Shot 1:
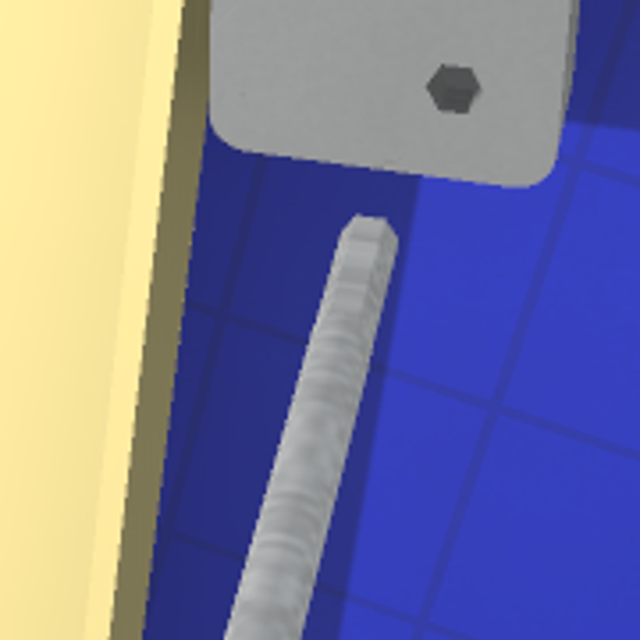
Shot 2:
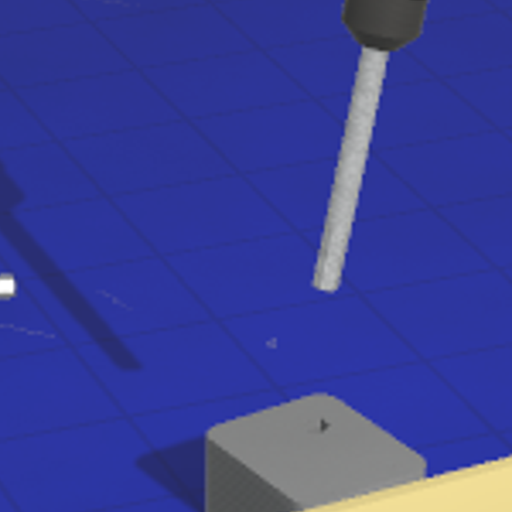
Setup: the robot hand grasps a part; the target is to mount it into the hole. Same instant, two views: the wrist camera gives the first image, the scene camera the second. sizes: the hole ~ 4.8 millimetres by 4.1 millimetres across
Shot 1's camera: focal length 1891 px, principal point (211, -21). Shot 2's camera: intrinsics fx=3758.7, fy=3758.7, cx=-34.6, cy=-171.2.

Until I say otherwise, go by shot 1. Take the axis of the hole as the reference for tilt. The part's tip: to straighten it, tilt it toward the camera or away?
Away, by 13°.
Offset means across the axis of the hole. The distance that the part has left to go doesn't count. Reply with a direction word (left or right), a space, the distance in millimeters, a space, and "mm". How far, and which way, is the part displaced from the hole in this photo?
left 2.2 mm
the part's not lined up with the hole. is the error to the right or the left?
to the left
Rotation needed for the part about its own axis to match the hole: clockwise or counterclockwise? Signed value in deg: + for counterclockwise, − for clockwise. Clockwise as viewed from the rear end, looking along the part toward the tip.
0
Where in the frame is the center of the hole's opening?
(454, 89)
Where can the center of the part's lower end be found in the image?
(370, 233)
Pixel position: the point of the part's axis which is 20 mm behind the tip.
(311, 455)
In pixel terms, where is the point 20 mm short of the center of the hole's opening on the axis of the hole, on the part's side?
(415, 203)
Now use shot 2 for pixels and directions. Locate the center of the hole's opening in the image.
(315, 425)
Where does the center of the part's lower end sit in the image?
(324, 287)
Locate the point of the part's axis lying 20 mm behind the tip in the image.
(350, 166)
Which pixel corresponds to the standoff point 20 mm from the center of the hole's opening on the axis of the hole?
(316, 311)
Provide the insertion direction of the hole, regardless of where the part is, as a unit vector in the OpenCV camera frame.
[0.03, 0.94, 0.33]
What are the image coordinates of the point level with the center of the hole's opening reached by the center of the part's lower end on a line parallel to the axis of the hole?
(323, 431)
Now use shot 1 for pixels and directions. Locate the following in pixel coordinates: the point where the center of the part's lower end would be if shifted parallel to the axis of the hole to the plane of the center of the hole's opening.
(427, 86)
